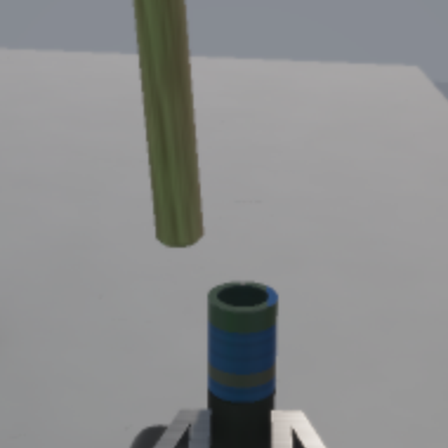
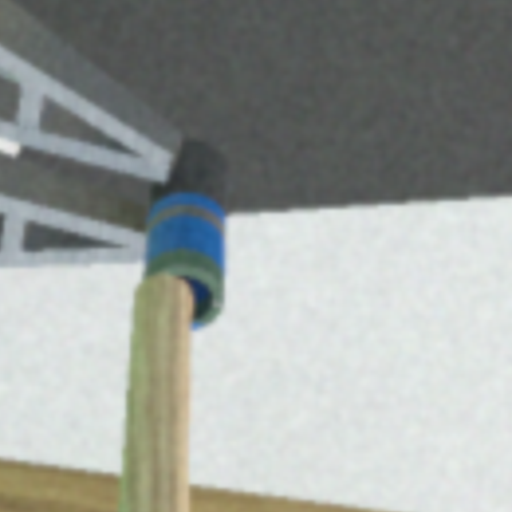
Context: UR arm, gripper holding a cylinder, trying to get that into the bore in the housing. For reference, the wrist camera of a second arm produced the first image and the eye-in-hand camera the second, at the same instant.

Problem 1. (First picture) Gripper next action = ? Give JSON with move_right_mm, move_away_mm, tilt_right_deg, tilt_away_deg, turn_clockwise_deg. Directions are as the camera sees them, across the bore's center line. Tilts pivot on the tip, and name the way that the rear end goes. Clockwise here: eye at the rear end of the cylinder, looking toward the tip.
{"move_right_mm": 8.2, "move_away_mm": 2.8, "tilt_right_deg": 4, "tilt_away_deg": -1, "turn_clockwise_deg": 0}
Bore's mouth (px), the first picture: [242, 295]
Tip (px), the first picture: [180, 241]
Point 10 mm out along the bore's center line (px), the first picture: [244, 226]
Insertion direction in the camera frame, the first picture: [-0.01, 0.94, 0.34]
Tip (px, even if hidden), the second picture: [163, 293]
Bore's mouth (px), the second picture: [182, 299]
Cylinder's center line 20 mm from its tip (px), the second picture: [157, 419]
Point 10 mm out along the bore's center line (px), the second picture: [178, 360]
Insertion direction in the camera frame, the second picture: [0.05, -0.58, 0.81]
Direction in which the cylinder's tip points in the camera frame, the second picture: [0.03, -0.52, 0.85]
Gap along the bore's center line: 8.9 mm
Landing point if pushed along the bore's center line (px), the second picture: [167, 239]
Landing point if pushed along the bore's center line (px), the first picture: [181, 304]
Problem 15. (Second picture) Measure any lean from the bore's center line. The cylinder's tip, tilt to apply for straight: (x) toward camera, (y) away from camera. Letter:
x
